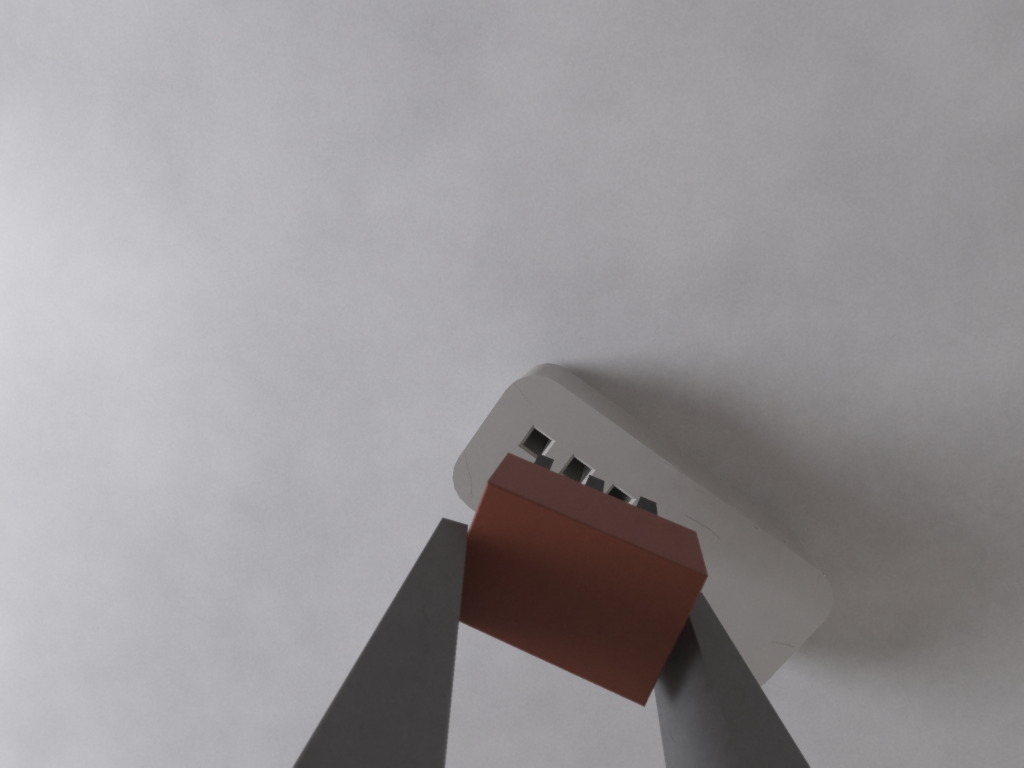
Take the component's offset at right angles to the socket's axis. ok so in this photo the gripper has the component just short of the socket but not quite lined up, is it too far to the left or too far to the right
too far to the right
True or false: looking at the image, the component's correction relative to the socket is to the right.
False
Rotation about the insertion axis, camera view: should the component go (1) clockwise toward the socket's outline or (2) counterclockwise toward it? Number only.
1
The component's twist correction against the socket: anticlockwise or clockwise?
The twist correction is clockwise.
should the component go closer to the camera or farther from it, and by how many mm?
farther from the camera, 2.3 mm
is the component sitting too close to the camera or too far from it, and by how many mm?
too close to the camera, 2.3 mm
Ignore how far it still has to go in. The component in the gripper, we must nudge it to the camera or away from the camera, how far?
Away from the camera, 2.3 mm.
